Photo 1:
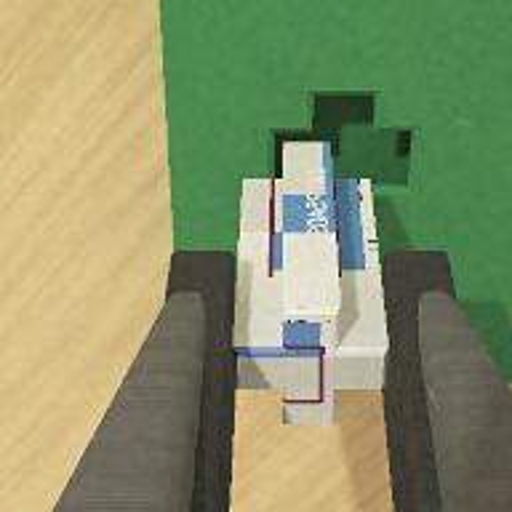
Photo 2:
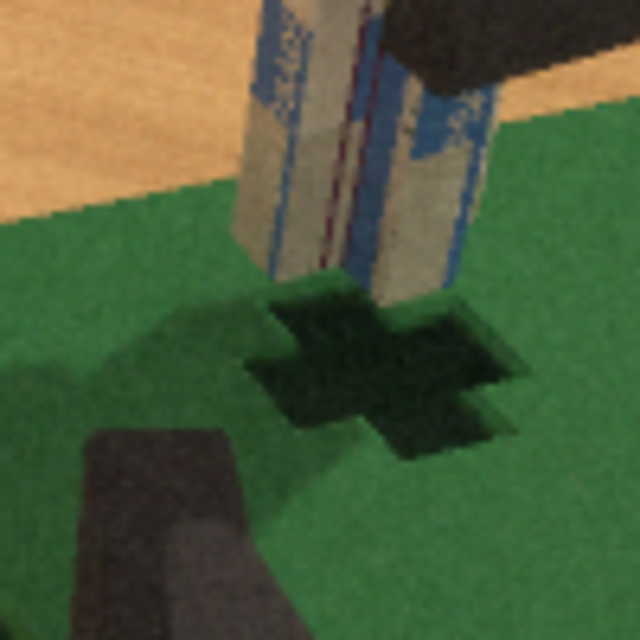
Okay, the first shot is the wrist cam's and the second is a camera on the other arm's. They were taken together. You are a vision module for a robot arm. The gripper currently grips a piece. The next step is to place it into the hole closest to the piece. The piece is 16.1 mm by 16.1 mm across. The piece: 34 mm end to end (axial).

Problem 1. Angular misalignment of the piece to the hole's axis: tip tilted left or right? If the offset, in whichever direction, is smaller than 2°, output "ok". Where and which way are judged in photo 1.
ok

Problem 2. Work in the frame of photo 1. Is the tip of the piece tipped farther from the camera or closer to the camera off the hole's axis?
closer

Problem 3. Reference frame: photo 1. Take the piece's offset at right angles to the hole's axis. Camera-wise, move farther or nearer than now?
Nearer

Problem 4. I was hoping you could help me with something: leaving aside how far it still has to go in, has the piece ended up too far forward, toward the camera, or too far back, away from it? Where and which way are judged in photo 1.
back

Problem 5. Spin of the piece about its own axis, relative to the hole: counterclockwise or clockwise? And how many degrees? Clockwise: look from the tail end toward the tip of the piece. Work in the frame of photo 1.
0°
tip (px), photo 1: (306, 196)
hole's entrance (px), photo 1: (342, 161)
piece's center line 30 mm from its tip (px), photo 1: (309, 344)
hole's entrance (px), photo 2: (381, 360)
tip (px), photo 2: (352, 234)
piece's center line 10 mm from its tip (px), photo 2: (372, 116)
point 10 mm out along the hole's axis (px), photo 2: (415, 246)
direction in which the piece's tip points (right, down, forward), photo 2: [0.02, 0.71, 0.71]
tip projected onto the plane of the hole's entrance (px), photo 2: (327, 322)
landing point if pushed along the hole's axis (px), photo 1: (305, 170)
